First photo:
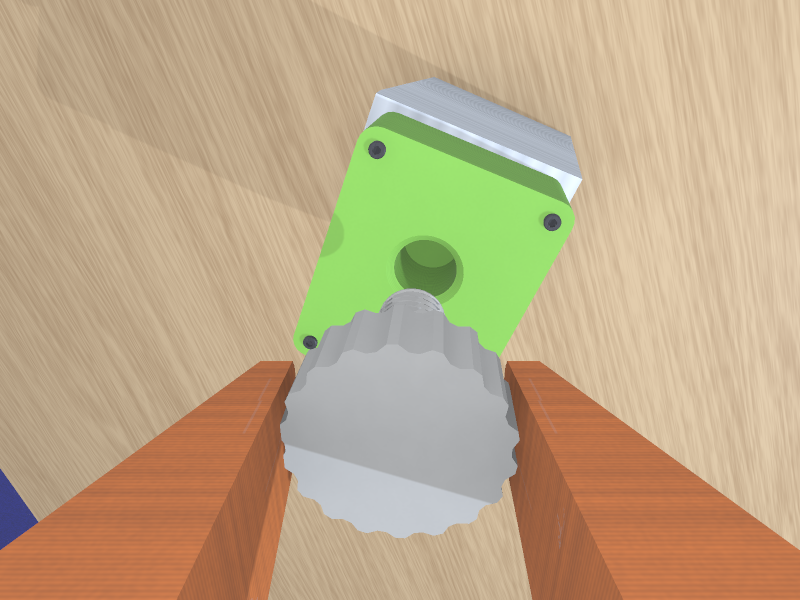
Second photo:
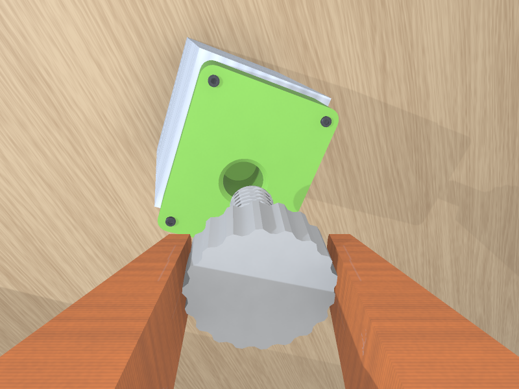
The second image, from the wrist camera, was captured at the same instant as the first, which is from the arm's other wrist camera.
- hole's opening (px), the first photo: (424, 272)
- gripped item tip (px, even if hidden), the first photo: (412, 317)
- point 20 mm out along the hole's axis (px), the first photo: (415, 305)
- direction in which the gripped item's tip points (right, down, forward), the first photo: [0.07, -0.42, 0.90]
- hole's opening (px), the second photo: (243, 182)
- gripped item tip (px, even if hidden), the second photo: (251, 204)
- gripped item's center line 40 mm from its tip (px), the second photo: (259, 276)
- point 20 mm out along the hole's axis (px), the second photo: (249, 203)
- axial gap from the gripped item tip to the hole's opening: 24 mm
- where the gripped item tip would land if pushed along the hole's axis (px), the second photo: (244, 179)
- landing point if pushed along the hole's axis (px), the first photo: (422, 276)

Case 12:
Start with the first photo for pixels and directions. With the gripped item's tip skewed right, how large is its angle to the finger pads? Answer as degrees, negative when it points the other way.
4.2

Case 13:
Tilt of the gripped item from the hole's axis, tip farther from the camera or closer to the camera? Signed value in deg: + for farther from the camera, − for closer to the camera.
2.9

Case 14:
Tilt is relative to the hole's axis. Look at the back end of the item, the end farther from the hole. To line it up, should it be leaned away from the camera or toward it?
Away

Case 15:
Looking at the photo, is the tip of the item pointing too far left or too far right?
It's pointing too far left.

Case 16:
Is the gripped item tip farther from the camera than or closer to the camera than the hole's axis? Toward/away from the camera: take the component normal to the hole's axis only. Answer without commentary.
farther

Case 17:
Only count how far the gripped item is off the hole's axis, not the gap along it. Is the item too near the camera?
No

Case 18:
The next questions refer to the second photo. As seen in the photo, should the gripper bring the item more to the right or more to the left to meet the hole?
It should bring it more to the left.

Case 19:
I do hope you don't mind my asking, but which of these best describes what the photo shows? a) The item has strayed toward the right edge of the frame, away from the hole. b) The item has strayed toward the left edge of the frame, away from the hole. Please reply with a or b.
a
